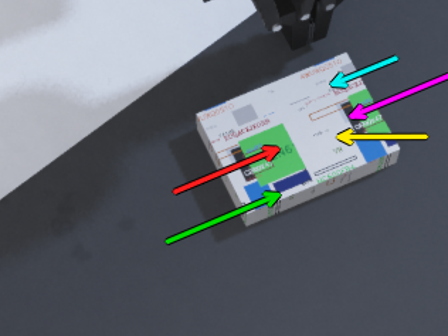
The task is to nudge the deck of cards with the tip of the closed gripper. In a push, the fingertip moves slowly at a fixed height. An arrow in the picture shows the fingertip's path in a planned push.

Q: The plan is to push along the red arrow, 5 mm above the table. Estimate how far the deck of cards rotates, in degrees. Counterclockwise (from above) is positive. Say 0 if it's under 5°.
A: 0
